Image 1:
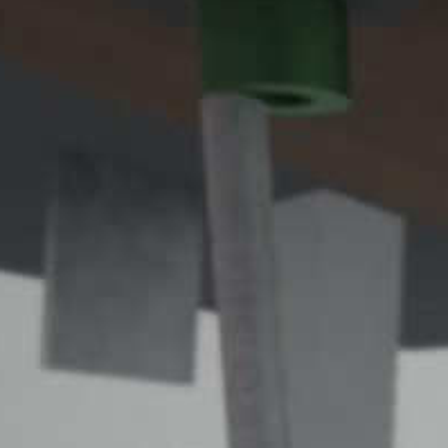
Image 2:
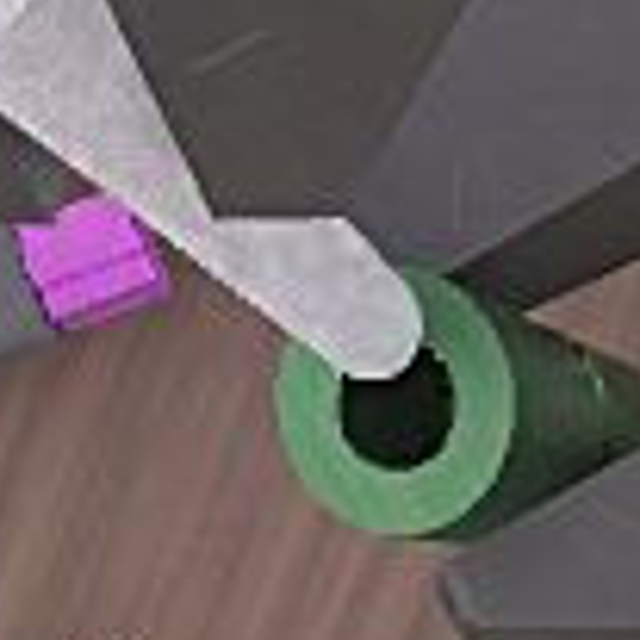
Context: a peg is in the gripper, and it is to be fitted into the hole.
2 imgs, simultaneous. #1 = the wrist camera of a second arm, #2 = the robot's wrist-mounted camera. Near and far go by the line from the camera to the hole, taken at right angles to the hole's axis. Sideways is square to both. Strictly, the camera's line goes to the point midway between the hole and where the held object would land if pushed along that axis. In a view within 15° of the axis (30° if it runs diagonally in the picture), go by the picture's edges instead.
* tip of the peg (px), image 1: (233, 106)
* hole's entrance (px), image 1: (278, 100)
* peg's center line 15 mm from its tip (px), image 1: (247, 291)
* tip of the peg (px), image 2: (368, 323)
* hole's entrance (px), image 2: (394, 402)
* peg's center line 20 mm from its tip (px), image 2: (274, 237)
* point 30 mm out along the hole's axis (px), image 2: (87, 311)
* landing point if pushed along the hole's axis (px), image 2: (373, 325)
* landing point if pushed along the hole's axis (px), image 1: (233, 97)

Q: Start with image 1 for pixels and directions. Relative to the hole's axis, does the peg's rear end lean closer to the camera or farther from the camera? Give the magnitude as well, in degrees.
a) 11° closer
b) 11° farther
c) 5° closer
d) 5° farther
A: a

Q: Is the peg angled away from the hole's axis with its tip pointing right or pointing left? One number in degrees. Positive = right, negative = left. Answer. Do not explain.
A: -1

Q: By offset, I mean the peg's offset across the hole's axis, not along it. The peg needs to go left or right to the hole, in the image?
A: Right

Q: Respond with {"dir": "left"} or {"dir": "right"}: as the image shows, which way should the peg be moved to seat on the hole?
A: {"dir": "right"}

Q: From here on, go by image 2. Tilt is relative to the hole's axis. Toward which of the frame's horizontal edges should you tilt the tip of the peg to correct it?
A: Toward the top edge

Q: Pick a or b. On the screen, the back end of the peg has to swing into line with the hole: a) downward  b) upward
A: a
